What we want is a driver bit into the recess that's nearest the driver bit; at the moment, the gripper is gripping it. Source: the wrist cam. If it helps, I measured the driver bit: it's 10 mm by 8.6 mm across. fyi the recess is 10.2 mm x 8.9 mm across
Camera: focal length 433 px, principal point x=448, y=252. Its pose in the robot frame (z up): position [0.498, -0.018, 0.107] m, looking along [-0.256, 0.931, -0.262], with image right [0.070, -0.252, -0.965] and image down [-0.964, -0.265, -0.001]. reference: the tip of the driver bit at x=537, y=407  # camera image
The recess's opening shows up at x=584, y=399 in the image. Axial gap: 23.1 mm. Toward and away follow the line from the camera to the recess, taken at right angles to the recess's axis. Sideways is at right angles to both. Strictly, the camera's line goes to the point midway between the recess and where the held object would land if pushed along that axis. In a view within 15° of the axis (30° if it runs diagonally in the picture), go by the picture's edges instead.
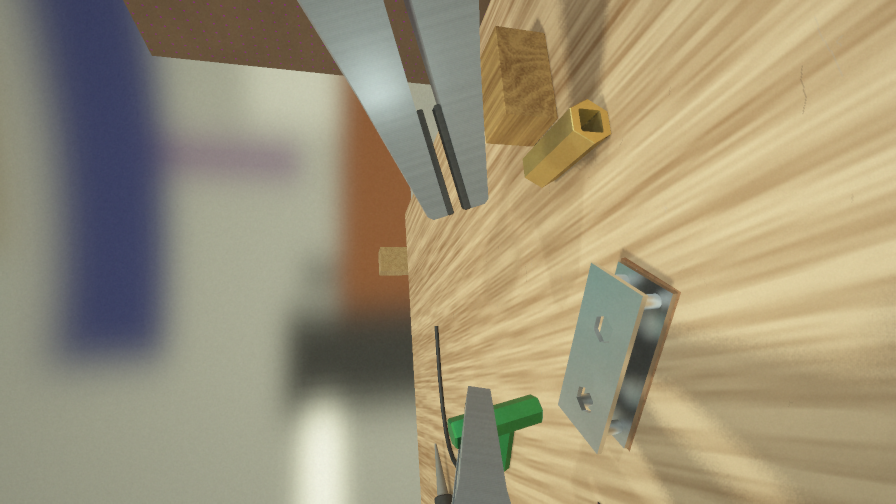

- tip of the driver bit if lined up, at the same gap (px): x=530, y=408
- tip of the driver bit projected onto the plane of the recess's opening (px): x=593, y=398
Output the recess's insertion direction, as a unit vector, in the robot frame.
[0.01, 0.07, -1.00]
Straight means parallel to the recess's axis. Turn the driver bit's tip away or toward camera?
away
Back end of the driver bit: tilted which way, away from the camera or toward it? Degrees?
Away from the camera, 6°
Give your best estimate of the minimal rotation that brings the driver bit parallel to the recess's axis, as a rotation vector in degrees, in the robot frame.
[1, 9, 1]
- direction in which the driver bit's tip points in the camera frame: [0.95, -0.18, 0.27]
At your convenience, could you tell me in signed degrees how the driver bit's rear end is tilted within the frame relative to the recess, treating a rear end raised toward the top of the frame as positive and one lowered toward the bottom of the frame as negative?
-7°
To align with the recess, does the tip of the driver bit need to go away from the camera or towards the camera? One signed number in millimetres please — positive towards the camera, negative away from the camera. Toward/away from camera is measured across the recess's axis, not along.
-5.6
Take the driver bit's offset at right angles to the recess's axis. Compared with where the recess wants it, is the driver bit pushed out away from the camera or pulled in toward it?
Pulled in
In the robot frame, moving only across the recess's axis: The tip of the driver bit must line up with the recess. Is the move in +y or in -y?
+y
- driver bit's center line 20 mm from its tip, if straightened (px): x=484, y=416
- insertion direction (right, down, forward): [0.94, -0.03, 0.33]
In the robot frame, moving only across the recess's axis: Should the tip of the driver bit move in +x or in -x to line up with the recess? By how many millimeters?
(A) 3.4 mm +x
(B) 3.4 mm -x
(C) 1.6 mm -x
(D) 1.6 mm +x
B
